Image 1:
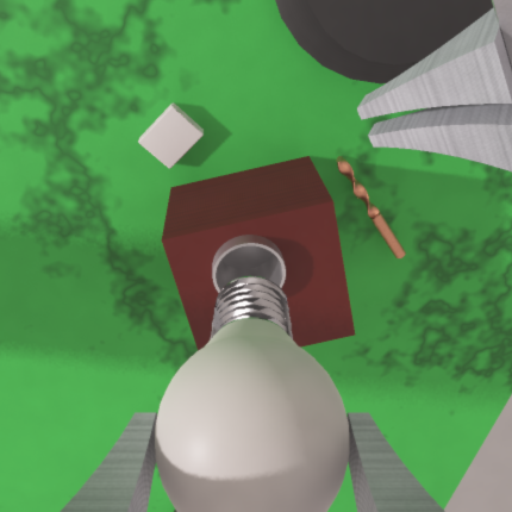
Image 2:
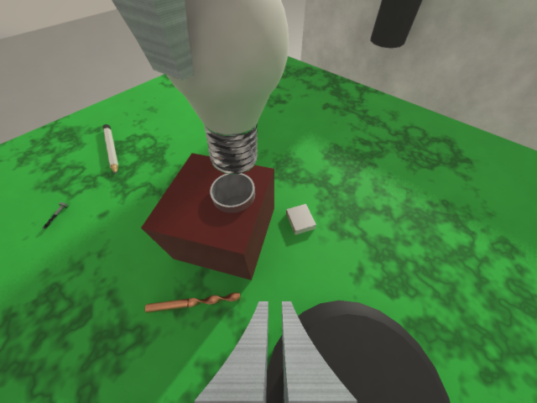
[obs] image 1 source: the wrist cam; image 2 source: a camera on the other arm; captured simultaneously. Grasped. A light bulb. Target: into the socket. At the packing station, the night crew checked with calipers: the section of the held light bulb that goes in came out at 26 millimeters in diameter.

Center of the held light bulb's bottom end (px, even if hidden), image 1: (251, 306)
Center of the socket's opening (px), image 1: (249, 275)
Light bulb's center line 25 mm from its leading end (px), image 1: (251, 352)
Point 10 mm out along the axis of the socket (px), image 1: (251, 289)
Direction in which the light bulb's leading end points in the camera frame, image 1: [0.00, -0.35, 0.94]
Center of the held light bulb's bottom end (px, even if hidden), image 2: (234, 159)
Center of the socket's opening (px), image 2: (232, 188)
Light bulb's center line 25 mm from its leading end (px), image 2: (230, 119)
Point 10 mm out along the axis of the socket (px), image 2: (229, 179)
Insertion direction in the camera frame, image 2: [0.00, 0.57, 0.82]
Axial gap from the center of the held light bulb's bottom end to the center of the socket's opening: 28.4 mm
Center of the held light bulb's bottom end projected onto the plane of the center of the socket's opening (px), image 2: (240, 190)
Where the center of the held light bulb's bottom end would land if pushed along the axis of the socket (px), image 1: (246, 263)
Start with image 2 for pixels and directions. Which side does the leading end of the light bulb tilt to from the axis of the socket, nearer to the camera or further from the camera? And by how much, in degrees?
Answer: Nearer, 1°
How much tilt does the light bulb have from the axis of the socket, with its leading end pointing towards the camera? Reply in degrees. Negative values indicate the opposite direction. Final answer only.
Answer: 1
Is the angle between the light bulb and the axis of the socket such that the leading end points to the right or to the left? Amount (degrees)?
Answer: Left, 5°
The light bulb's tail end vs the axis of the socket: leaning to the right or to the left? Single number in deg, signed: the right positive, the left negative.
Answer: 5
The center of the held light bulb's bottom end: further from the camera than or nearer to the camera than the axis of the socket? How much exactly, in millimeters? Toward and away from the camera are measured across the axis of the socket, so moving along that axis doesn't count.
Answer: Nearer, 2.9 mm
